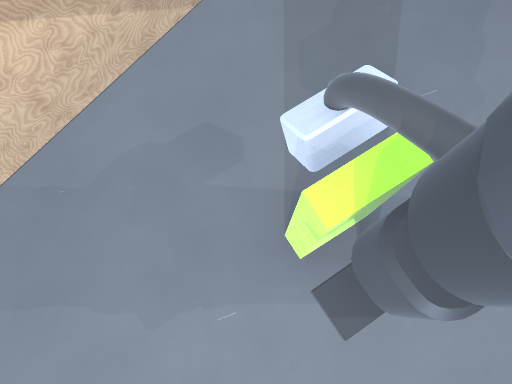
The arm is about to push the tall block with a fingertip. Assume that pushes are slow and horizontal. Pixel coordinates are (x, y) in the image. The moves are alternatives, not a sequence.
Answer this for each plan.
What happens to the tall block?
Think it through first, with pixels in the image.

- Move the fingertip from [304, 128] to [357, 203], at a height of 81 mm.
Center of mass: [341, 207]
The push is 81 mm up, and the edge of the base is 9 mm past the center of mass.
Tipping takes table friction over about 0.1, and most tables have more.
Answer: It starts to tip over.

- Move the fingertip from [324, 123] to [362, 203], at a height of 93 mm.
Center of mass: [341, 207]
The push is 93 mm up, and the edge of the base is 9 mm past the center of mass.
Tipping takes table friction over about 0.1, and most tables have more.
Answer: It starts to tip over.
